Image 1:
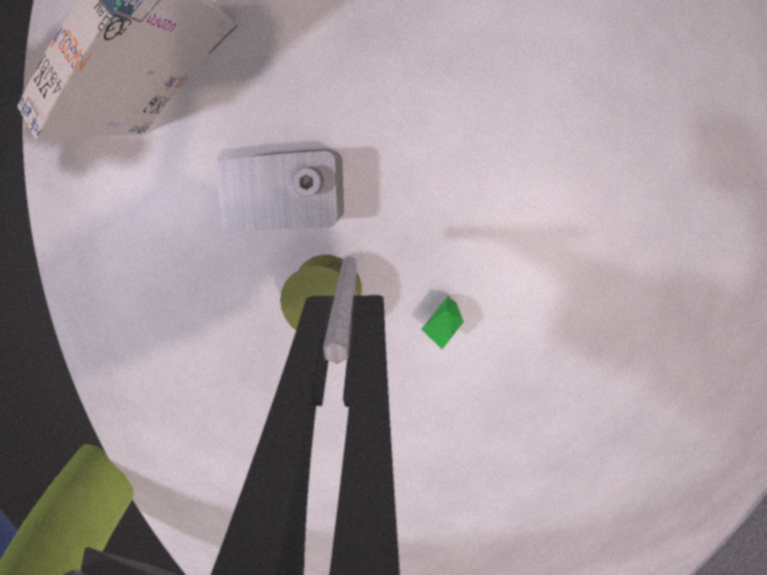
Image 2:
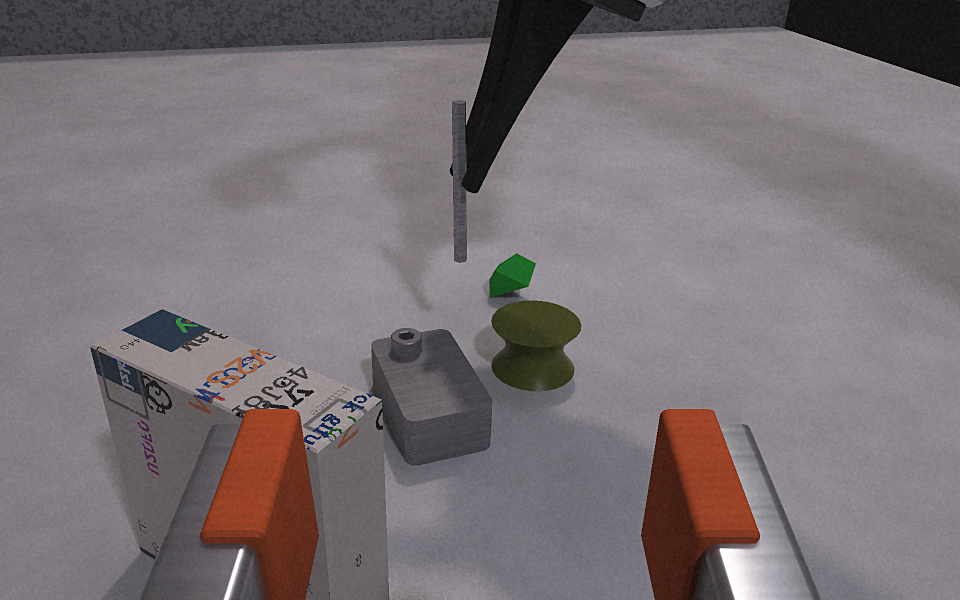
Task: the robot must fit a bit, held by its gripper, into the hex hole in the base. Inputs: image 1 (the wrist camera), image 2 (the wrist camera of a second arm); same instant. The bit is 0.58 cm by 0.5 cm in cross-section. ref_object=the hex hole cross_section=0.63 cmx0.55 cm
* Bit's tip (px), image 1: [350, 262]
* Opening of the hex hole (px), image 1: [306, 182]
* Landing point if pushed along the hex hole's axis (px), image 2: [459, 300]
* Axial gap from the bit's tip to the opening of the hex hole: 19.2 mm
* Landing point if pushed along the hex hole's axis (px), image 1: [356, 249]
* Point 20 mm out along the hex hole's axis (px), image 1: [292, 186]
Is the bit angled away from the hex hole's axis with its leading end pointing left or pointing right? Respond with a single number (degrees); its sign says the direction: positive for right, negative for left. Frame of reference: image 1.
-4.8
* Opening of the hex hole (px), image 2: [406, 335]
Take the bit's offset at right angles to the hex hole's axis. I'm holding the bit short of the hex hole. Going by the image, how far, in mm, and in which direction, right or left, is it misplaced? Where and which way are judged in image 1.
20.4 mm, right
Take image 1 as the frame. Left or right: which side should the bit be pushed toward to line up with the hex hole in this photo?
left
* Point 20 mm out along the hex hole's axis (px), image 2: [405, 291]
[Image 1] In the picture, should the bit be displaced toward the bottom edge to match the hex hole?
No
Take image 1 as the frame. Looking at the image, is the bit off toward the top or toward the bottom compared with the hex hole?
It's off toward the bottom of the image.
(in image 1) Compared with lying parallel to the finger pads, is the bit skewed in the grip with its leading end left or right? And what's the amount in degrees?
4.8 degrees left
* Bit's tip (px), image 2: [460, 260]
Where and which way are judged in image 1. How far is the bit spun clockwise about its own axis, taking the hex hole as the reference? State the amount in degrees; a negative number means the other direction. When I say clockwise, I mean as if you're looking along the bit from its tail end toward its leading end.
-1.4
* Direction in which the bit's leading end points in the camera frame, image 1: [-0.04, -0.36, 0.93]
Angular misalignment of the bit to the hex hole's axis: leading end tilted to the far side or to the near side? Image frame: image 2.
Near side
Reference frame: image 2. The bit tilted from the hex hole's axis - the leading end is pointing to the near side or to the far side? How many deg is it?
4.6 degrees to the near side
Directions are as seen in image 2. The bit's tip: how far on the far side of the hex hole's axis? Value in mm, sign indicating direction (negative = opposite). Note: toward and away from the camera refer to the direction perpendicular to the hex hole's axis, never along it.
+28.0
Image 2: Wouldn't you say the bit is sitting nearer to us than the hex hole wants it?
No
